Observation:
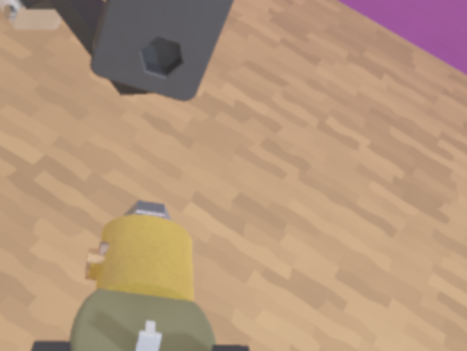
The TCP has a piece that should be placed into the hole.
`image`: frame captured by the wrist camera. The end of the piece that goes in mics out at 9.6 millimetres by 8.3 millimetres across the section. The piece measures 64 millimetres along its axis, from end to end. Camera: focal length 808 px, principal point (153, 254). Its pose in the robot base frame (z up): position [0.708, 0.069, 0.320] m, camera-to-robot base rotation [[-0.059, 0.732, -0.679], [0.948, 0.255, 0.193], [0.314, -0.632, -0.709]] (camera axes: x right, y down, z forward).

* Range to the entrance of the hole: 20.3 cm
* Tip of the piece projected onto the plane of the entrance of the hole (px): (153, 51)
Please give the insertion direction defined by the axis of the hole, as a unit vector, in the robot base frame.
[-0.99, 0.00, -0.14]
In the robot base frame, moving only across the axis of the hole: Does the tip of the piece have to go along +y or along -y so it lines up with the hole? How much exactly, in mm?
2 mm +y
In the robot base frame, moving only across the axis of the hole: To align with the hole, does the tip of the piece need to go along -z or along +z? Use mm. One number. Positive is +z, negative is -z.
-1
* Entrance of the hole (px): (161, 58)
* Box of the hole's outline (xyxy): [141, 39, 181, 76]
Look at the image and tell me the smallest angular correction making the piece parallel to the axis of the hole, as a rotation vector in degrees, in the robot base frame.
[0, 2, 1]
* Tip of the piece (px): (147, 220)
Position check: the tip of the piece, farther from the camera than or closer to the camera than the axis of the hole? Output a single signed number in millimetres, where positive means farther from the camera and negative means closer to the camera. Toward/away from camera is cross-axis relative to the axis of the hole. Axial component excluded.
-2
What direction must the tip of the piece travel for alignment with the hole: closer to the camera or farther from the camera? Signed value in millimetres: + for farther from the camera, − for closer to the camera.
2
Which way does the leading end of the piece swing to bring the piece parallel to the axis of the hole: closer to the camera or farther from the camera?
Closer
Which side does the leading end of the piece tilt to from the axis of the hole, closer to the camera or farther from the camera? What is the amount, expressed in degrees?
2.4 deg farther
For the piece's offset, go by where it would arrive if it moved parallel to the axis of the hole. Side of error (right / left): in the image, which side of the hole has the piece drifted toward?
Left
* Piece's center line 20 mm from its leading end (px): (144, 292)
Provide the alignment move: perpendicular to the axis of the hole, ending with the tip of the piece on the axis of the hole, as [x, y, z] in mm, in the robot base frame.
[0.1, 2.5, -1.1]
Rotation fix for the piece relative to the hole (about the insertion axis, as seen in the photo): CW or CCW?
CW
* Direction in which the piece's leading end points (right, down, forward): [0.02, -0.61, 0.79]
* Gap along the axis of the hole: 68 mm
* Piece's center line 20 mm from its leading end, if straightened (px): (144, 296)
